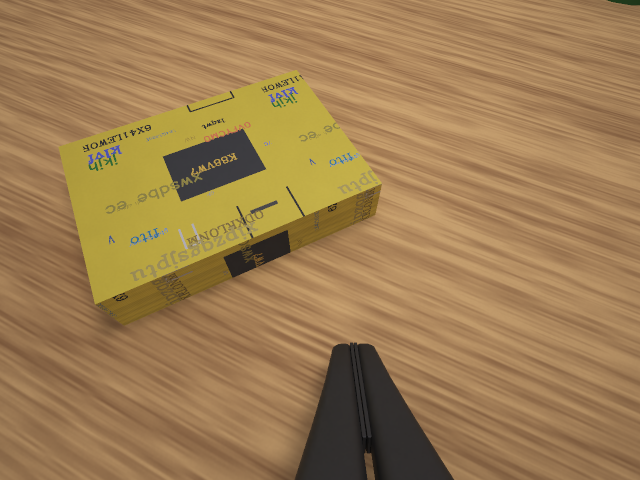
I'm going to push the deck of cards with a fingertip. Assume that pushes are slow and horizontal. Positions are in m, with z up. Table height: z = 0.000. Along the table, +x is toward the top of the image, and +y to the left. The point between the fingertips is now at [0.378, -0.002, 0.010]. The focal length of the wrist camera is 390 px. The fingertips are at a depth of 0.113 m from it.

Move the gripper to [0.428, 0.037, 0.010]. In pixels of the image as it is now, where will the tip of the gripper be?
[239, 207]

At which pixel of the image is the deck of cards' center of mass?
[221, 181]

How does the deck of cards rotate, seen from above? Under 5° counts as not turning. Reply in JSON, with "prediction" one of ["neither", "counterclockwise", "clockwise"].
{"prediction": "neither"}

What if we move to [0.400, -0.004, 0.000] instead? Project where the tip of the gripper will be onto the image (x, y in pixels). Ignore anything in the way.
[354, 292]

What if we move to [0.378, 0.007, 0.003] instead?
[322, 355]

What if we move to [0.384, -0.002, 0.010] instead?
[352, 327]
